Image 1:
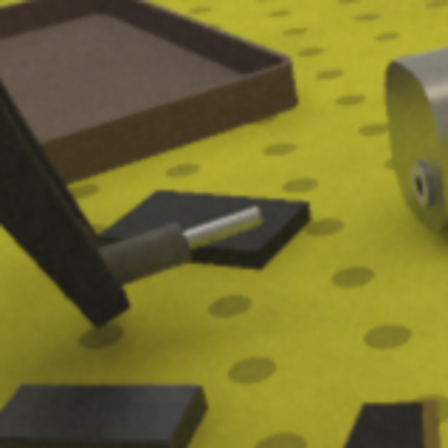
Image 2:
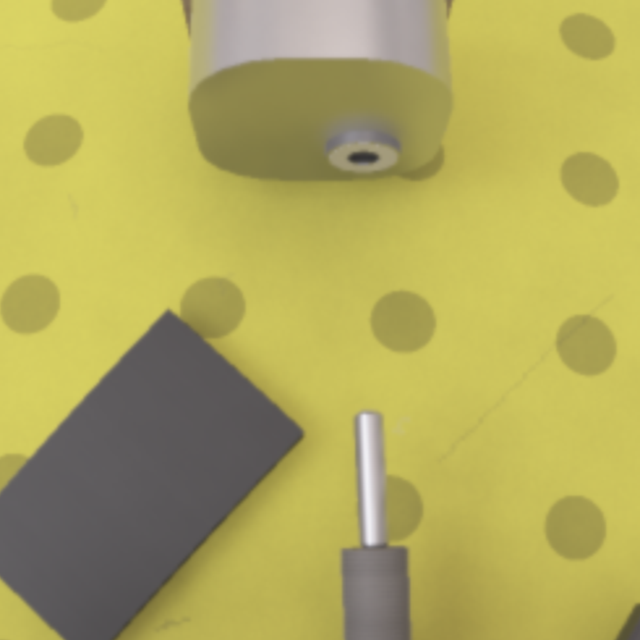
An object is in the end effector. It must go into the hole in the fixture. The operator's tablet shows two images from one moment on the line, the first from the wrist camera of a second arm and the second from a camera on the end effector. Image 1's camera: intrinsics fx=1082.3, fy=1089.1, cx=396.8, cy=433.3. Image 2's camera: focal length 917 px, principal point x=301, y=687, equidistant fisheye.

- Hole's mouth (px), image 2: x=363, y=157
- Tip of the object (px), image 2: x=368, y=411
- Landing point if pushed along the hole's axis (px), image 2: x=363, y=149
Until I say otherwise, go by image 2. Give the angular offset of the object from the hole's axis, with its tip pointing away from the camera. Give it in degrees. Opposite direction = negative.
-4
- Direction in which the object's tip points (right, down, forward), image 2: [-0.05, -0.98, -0.20]
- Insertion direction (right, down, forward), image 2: [-0.01, -0.99, -0.13]
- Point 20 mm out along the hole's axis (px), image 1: x=338, y=206
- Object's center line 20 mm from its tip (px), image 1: x=175, y=245
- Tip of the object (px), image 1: x=260, y=215
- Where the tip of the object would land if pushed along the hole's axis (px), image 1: x=417, y=173
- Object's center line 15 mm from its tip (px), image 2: x=373, y=525
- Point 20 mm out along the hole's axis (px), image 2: x=366, y=287
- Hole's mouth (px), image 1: x=419, y=185
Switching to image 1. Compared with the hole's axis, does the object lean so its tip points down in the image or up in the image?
Up
